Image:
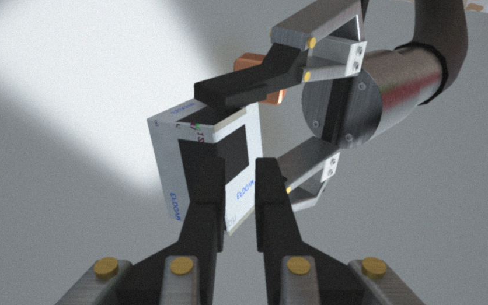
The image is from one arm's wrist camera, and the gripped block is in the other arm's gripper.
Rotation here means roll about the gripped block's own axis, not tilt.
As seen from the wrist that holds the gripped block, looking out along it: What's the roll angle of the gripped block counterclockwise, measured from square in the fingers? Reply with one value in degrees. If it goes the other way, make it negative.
-11
